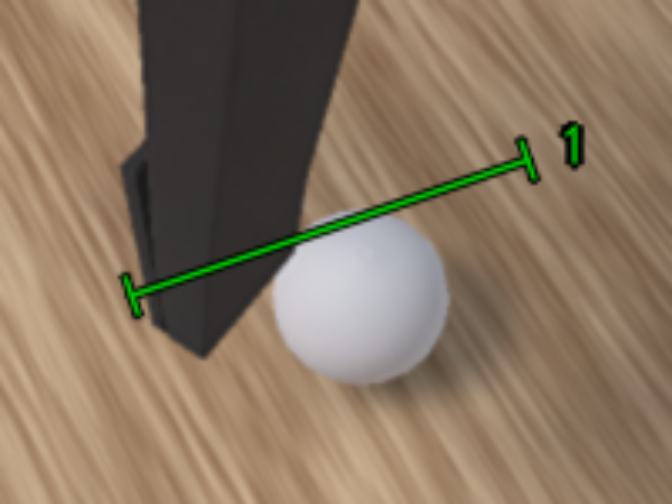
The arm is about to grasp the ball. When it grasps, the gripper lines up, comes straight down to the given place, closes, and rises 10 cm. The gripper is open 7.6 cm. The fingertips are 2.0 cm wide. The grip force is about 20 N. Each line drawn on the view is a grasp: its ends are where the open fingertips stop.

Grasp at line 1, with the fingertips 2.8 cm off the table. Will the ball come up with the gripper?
No.
